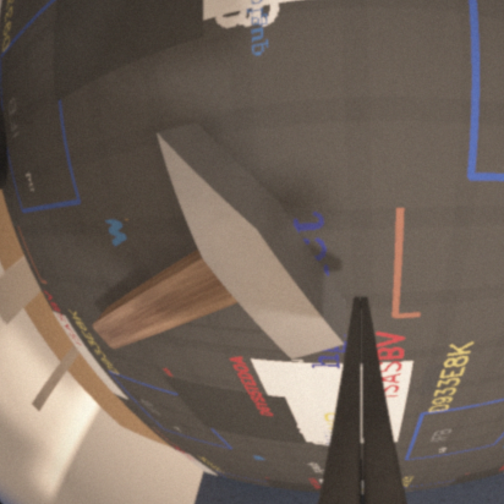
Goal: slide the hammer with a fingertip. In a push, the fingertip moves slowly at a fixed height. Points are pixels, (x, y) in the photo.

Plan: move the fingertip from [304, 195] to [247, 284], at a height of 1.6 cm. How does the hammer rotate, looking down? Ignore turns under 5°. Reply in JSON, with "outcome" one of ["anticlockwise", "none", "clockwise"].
{"outcome": "none"}
